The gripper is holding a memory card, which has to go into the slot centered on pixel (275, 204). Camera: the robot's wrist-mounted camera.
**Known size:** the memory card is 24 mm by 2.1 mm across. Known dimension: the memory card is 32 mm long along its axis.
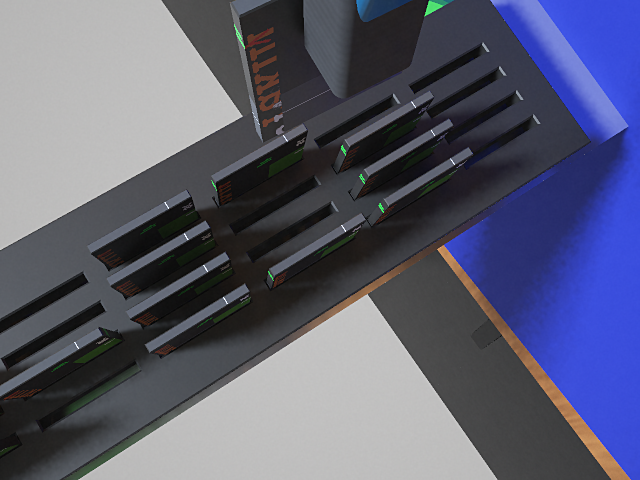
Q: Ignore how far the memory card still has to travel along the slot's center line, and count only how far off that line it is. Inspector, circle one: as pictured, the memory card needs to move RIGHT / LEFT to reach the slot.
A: Left

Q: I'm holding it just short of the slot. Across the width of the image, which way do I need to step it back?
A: To the left.

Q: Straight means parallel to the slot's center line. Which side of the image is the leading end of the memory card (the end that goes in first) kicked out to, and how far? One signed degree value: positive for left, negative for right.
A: -6°

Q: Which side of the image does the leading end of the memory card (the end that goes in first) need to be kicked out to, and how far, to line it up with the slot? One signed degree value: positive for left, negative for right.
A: 6°

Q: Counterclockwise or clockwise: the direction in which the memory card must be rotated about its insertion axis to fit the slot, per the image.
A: counterclockwise

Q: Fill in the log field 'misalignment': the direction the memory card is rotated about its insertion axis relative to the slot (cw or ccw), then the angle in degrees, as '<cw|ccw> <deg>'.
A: cw 4

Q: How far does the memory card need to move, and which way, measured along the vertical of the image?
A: 0.8 mm toward the top

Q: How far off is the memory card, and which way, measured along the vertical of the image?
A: 0.8 mm toward the bottom

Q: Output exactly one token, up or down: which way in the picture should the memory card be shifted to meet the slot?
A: up
